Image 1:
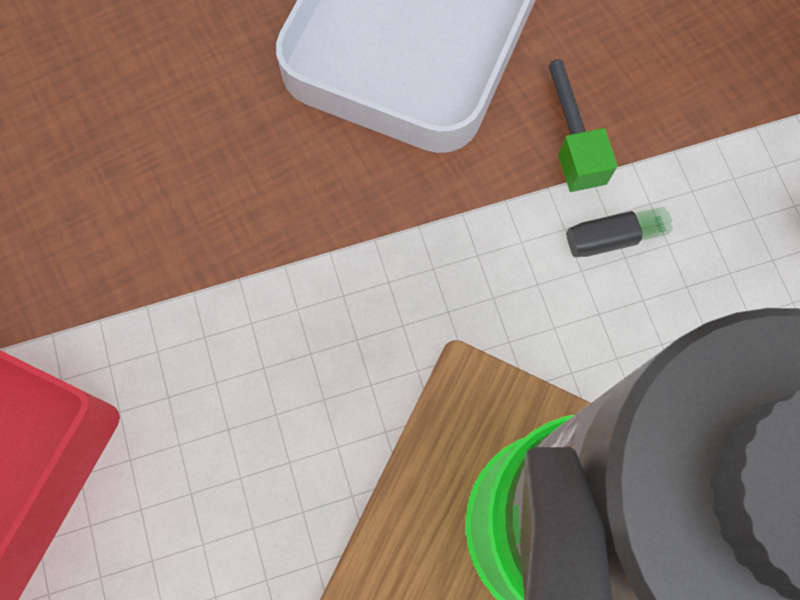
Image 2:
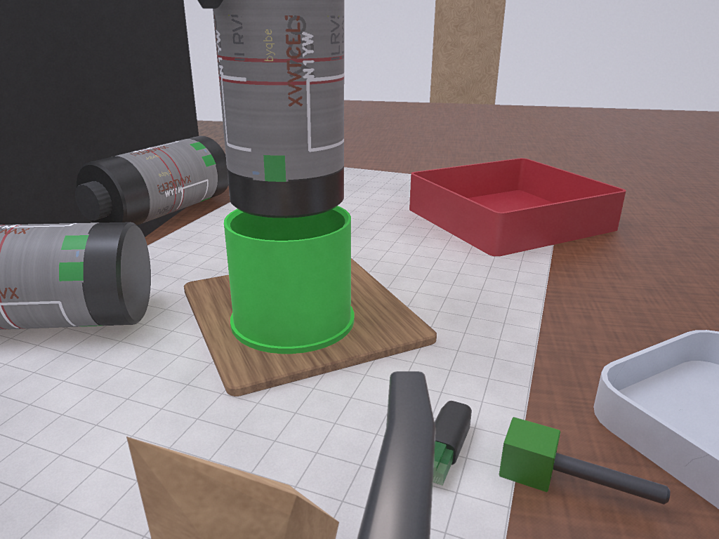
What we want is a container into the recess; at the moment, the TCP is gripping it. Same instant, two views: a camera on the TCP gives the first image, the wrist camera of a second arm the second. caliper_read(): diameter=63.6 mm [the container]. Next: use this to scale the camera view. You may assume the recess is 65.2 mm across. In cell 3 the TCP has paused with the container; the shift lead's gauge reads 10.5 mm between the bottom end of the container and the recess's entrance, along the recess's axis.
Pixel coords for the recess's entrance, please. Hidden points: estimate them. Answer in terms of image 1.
[598, 523]
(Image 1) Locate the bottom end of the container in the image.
[605, 522]
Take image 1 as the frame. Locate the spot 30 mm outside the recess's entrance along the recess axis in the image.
[623, 520]
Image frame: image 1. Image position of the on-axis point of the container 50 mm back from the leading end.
[653, 516]
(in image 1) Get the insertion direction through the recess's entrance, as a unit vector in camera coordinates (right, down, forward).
[0.00, 0.29, 0.96]
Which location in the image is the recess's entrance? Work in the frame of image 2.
[288, 218]
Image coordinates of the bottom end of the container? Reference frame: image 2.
[287, 200]
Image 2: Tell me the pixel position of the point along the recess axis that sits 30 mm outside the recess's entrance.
[285, 166]
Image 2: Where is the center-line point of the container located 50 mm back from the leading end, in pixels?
[283, 109]
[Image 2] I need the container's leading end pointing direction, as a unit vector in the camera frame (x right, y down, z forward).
[-0.01, 0.91, 0.42]
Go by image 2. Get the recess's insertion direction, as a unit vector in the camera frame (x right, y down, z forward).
[-0.01, 0.91, 0.42]
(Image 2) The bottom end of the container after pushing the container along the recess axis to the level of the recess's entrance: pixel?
[288, 218]
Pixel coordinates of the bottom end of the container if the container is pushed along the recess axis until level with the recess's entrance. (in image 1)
[597, 522]
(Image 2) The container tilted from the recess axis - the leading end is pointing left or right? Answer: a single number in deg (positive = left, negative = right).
0
